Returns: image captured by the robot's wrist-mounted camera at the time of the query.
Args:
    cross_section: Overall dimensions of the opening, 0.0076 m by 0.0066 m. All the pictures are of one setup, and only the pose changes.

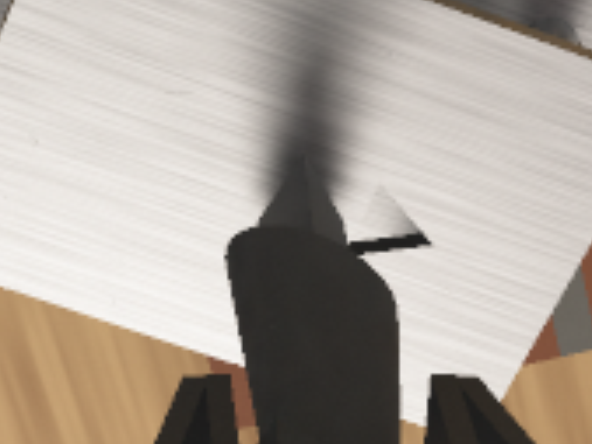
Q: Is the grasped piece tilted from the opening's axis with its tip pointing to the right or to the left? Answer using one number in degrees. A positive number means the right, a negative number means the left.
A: 1

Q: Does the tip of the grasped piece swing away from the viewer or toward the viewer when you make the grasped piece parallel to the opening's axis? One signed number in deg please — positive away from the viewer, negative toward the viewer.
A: -5

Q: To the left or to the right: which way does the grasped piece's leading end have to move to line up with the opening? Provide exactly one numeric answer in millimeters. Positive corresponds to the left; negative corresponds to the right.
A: -6.1

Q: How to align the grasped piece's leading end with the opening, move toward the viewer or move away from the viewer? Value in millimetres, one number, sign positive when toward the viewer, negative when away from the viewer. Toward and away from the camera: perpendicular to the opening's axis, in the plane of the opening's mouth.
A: -4.7

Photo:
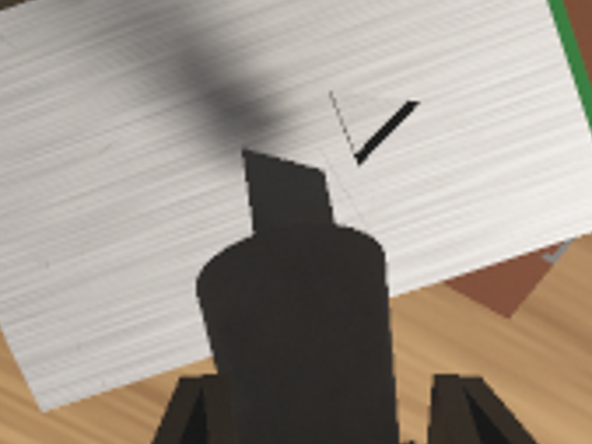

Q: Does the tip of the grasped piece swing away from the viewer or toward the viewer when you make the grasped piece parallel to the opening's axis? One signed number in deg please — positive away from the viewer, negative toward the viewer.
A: -2

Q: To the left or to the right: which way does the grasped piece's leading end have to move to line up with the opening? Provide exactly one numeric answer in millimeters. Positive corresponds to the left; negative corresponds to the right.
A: -8.5

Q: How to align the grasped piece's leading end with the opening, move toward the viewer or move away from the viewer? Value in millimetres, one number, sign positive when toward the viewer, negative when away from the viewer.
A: 2.4
